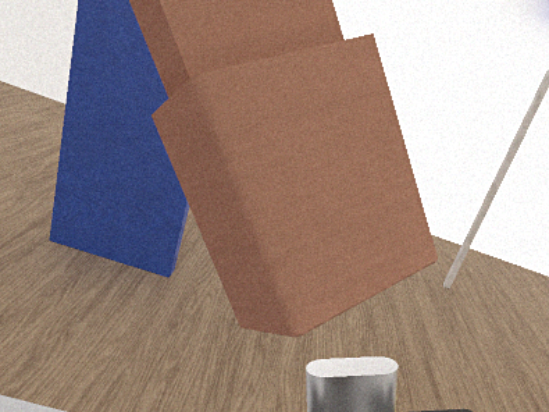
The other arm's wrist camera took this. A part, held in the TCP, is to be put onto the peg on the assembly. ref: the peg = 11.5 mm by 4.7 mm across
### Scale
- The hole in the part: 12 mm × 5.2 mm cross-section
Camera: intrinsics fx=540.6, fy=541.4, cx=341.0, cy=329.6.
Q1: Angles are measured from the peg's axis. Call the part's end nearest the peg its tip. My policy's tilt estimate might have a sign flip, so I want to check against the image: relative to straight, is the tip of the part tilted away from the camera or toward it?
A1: The tip is tilted toward the camera.

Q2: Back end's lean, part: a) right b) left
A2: b

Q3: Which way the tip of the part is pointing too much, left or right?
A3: It points too much to the right.

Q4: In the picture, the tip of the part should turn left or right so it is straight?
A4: left

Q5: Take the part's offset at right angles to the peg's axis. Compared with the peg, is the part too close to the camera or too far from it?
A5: Too close

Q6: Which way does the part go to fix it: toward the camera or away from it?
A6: Away from the camera, 2 mm.

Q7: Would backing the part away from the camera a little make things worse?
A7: No

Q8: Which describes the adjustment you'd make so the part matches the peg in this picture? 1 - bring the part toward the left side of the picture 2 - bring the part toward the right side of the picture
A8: 2

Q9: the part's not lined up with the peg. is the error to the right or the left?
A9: to the left
